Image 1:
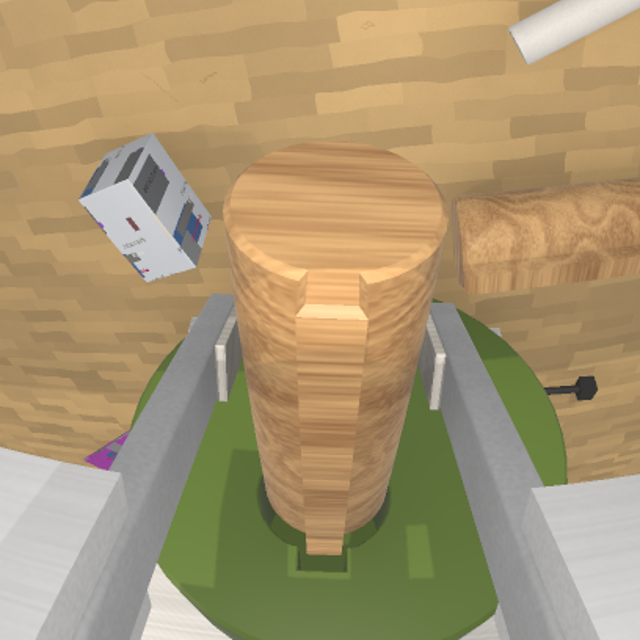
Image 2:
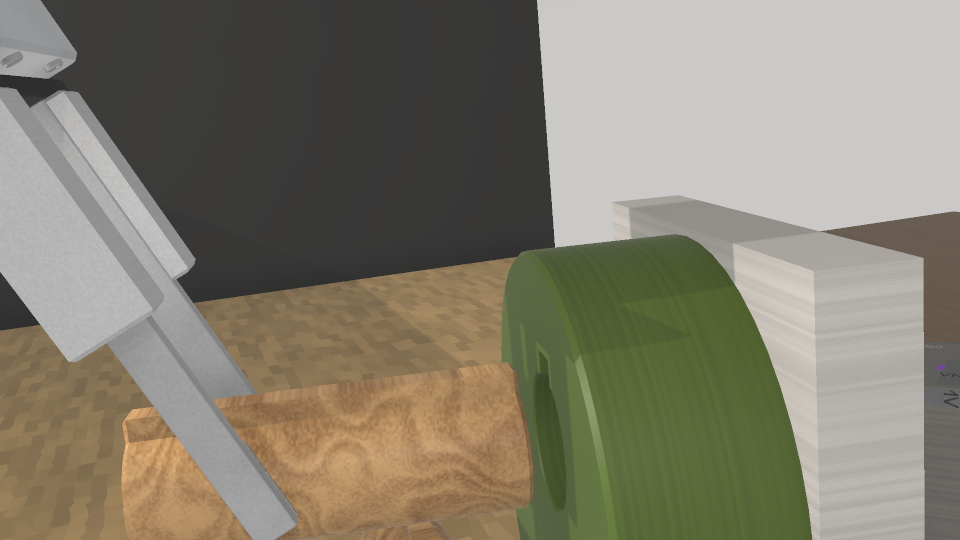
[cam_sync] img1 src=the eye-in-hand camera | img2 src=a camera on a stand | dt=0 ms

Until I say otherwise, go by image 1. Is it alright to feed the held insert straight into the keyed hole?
Yes. It's lined up and straight, so push it straight in.
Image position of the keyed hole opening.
[324, 492]
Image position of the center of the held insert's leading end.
[326, 482]
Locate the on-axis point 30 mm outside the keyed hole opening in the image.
[325, 449]
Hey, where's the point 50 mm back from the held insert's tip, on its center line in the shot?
[329, 393]
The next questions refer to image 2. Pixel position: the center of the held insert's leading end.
[520, 444]
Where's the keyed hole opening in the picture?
[548, 441]
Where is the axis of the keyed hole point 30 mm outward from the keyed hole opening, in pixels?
[443, 455]
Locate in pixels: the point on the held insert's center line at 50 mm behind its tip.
[342, 468]
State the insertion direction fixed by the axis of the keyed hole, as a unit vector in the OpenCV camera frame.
[0.98, -0.11, 0.14]
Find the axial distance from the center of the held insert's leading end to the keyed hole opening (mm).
7.8 mm
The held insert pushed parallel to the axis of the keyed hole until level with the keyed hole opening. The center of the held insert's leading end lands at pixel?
[548, 440]
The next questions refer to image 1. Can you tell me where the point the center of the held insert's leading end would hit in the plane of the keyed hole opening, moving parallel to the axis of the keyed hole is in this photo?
[325, 492]
